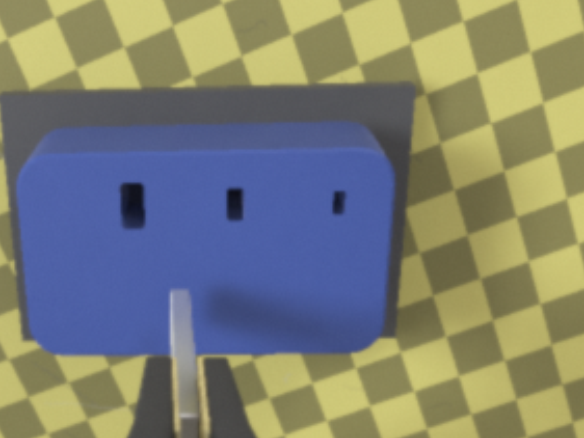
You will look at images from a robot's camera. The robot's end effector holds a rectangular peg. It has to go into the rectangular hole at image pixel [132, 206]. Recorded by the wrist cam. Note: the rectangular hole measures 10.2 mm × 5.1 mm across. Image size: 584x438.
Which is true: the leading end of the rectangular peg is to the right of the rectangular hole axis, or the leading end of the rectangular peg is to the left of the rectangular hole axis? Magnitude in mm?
13 mm right
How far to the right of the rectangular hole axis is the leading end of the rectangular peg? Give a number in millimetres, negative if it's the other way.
13
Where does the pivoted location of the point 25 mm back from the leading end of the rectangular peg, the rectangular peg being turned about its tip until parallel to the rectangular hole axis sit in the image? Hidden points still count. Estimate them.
(175, 354)
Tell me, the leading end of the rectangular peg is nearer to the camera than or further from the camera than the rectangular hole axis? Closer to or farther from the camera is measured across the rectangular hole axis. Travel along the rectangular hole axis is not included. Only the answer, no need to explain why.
Further
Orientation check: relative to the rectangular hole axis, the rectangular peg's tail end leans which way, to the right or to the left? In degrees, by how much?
4° right
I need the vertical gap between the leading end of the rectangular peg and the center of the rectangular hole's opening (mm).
7
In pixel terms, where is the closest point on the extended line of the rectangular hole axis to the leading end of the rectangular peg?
(130, 215)
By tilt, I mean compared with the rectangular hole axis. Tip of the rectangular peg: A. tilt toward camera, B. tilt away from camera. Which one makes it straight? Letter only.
B
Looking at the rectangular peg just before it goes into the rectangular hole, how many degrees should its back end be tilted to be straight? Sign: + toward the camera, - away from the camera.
+2°
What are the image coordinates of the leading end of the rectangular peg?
(179, 307)
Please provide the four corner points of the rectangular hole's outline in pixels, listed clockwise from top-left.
(119, 182), (143, 182), (145, 229), (121, 229)
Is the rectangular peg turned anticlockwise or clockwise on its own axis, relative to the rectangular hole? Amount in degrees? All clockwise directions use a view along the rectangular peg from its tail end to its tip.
3° clockwise
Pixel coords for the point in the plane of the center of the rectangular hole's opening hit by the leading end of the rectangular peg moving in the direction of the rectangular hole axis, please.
(180, 296)
